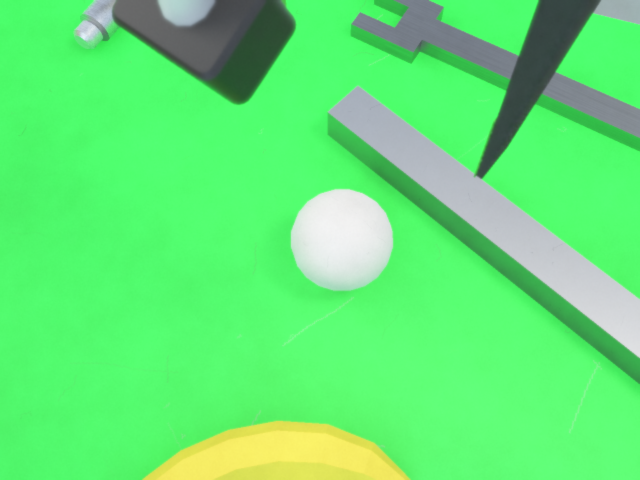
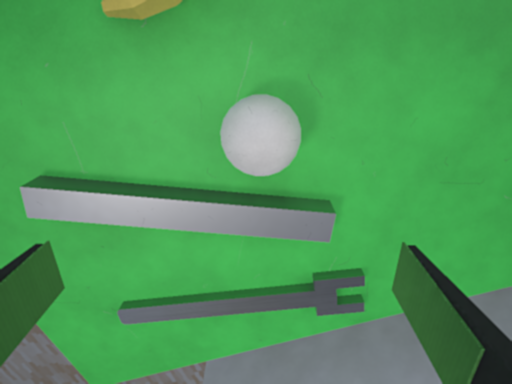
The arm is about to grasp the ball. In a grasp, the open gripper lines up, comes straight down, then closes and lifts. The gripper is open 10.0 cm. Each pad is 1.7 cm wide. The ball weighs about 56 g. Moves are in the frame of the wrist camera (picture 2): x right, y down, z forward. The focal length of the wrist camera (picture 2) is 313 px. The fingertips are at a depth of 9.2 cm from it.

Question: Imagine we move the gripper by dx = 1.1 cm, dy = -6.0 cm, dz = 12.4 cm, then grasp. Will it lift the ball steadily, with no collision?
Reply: Yes.

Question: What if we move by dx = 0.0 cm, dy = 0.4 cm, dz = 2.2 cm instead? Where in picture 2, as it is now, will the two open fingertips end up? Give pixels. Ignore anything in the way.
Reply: (95, 262) and (369, 263)

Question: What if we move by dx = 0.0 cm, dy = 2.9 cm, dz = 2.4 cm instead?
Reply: (98, 327) and (367, 329)
